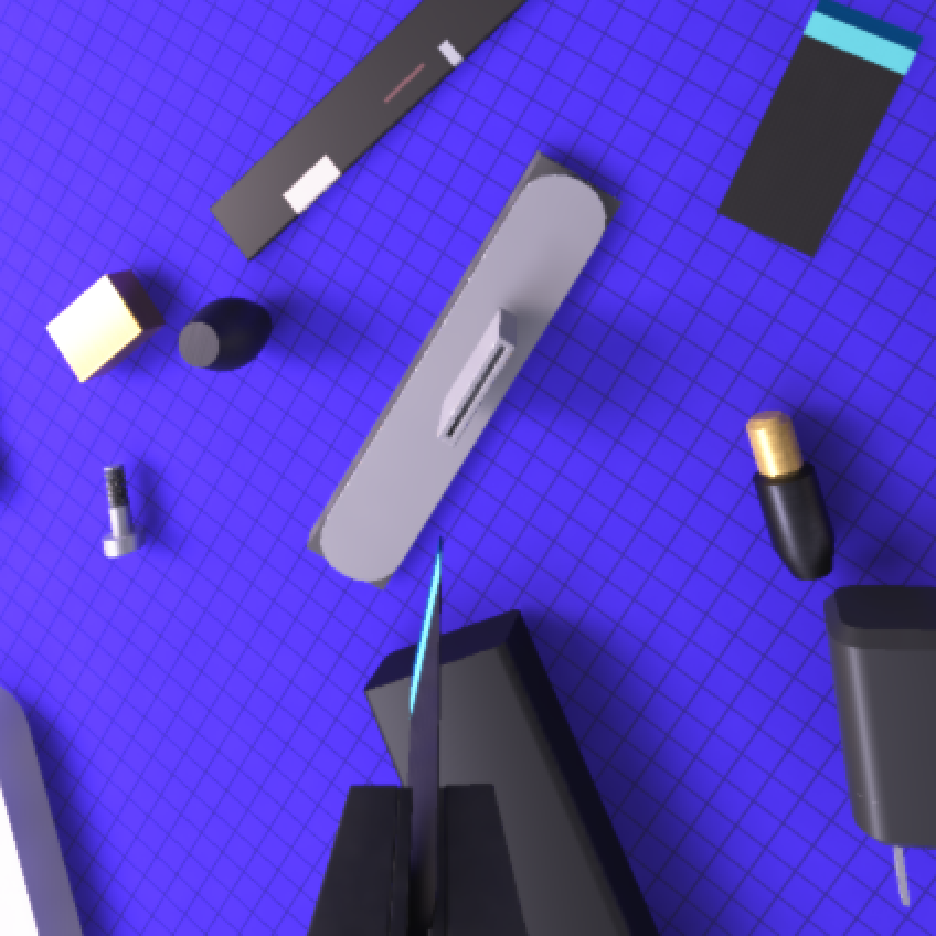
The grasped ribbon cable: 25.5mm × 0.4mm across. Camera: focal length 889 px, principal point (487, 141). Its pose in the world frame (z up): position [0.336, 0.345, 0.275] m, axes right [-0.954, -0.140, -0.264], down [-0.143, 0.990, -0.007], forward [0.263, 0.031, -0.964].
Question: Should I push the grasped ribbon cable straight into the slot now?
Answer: No. Tilt the grasped ribbon cable's rear end 4.8 degrees left, pivoting on its tip. Turn it 19.3 degrees clockwise, as seen from its rear end. Shift the grasped ribbon cable 4 mm right and 9 mm towards the camera. Then push it straight in.
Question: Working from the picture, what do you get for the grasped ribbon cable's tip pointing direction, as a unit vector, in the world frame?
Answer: [0.33, -0.13, -0.94]
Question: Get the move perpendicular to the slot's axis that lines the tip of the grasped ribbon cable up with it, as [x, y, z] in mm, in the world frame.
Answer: [-3.9, -8.6, -0.1]
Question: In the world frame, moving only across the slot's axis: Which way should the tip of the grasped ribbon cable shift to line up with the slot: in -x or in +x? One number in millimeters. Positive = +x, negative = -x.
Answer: -4
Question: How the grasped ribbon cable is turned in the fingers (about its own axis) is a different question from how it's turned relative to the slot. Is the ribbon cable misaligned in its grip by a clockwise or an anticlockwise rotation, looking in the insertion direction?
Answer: Clockwise
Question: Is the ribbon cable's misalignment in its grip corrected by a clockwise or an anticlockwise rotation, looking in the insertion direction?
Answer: Anticlockwise
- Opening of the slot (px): (476, 392)
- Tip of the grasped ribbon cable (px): (427, 604)
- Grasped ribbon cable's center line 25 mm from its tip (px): (423, 727)
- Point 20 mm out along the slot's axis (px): (471, 429)
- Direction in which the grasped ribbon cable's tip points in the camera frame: [-0.04, -0.17, 0.98]
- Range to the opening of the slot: 22.3 cm
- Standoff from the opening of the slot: 68 mm
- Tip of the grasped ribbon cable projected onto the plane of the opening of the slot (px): (455, 423)
